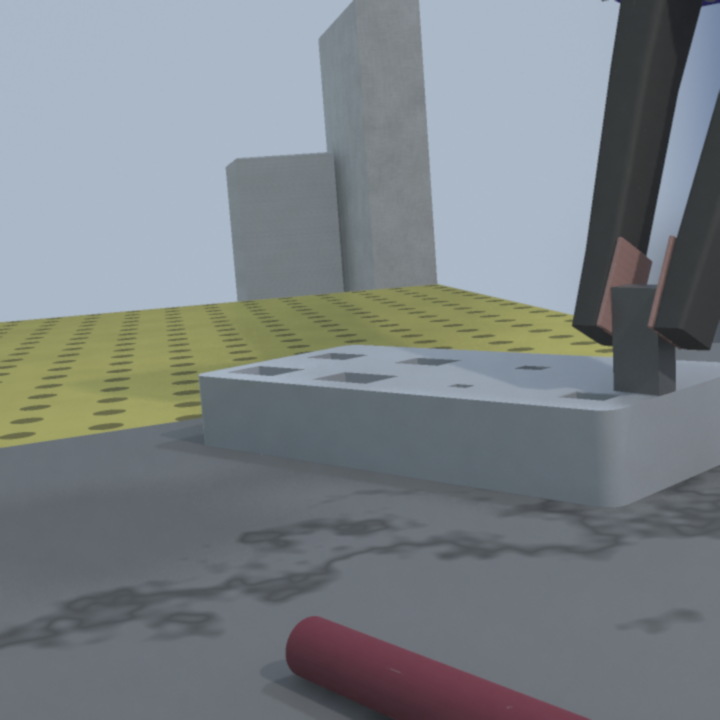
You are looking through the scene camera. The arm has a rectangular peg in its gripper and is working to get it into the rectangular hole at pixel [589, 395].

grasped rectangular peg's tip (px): (644, 390)
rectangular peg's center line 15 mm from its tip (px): (643, 334)
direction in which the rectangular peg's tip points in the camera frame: [0.06, 0.99, 0.15]
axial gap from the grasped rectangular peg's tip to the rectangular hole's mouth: 0.03 cm
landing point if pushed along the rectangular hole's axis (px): (644, 392)
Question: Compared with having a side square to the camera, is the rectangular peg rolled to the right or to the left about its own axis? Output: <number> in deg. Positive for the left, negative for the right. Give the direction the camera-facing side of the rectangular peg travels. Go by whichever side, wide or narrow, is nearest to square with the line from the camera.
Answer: 33
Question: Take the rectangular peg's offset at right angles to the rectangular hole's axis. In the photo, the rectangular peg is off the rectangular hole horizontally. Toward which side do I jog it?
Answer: The left side
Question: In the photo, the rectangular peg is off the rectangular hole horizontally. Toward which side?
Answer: The right side
